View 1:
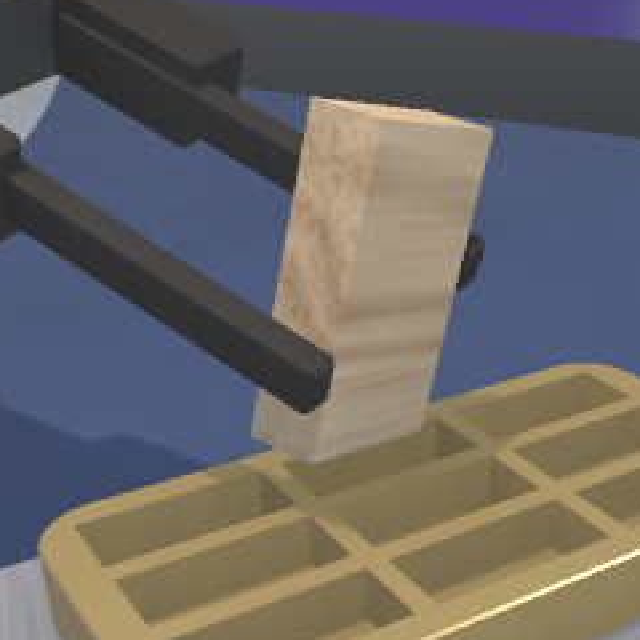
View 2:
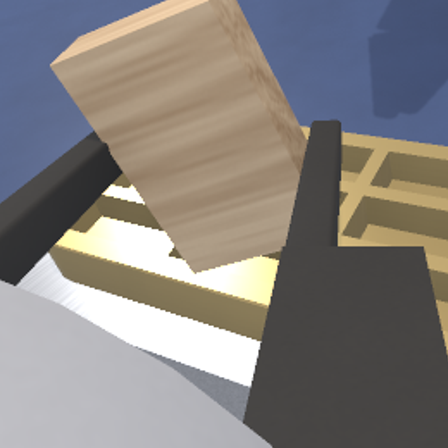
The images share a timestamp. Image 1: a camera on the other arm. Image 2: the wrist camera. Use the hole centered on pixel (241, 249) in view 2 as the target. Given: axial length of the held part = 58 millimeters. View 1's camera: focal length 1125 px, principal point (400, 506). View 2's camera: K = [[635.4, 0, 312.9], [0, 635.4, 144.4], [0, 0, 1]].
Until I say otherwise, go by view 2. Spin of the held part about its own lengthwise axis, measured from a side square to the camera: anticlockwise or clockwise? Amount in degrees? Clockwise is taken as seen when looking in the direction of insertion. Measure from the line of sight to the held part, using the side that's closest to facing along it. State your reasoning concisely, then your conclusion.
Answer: Across its tip, its midline runs from (201, 254) to (334, 216)
Square to the camera, that would run from (200, 276) to (329, 197)
So it's rolled about 28° clockwise
=> 28° clockwise
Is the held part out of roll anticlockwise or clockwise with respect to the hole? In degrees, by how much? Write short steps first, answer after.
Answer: Across its tip, its midline runs from (201, 254) to (334, 216)
Matched to the hole, that would run from (211, 235) to (327, 237)
So it's rolled about 22° anticlockwise
=> 22° anticlockwise
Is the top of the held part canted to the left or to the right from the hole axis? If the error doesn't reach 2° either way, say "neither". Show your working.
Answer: Tip at (265, 236)
50 mm back along its center line: (158, 55)
If it were straight, that would be at (208, 52)
The difference has a component of 48.6 px to the left
At about 5.16 px/mm, that's 48.6 / 5.16 = 9.4 mm
Its top leans asin(9.4 / 50) = 11° that way, so its tip points to the right
=> left
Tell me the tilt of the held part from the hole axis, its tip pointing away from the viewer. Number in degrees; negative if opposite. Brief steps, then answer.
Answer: If it were straight, the held part would be seen about 47° from end-on
It's seen about 57° from end-on
Its top leans 57 - 47 = 10° away from the viewer, so its tip points toward the viewer
=> -10
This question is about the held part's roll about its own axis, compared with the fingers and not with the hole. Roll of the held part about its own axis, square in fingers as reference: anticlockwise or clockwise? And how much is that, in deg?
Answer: 2° clockwise
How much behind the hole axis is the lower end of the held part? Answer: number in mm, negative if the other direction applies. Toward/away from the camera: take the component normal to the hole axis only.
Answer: -6.2
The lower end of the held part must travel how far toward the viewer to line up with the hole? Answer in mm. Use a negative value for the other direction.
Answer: -6.2
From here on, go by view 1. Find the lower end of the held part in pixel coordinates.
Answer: (339, 433)
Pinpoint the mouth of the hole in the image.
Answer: (380, 455)
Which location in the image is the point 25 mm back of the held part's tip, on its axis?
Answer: (367, 304)
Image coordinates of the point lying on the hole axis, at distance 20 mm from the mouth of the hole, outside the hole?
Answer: (380, 360)
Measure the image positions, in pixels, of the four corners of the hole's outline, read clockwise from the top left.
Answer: (279, 464), (436, 416), (479, 446), (318, 498)
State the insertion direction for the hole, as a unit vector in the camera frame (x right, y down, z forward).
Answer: [-0.01, 0.85, 0.53]
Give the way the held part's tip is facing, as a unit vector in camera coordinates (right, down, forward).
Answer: [-0.22, 0.89, 0.39]
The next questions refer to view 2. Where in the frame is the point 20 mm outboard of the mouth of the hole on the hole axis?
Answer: (220, 190)
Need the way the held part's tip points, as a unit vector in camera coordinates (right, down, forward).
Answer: [0.40, 0.79, 0.46]
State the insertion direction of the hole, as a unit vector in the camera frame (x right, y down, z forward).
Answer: [0.18, 0.79, 0.59]
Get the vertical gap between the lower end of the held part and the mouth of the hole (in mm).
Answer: 7.4
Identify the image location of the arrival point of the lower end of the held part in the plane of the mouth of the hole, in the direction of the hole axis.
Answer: (272, 257)
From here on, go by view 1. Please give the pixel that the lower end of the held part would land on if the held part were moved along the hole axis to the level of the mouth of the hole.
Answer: (340, 467)
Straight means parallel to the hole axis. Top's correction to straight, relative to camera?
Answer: 8° toward the camera.
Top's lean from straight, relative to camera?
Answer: 8° away from the camera.
